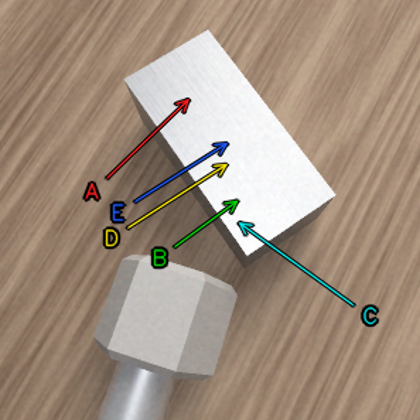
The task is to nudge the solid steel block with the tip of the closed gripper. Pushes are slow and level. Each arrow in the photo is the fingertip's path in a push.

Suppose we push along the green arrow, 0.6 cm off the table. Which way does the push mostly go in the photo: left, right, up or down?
right

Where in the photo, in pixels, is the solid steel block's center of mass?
(226, 153)

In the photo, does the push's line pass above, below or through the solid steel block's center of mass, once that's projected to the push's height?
Below it

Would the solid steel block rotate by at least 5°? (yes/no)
yes
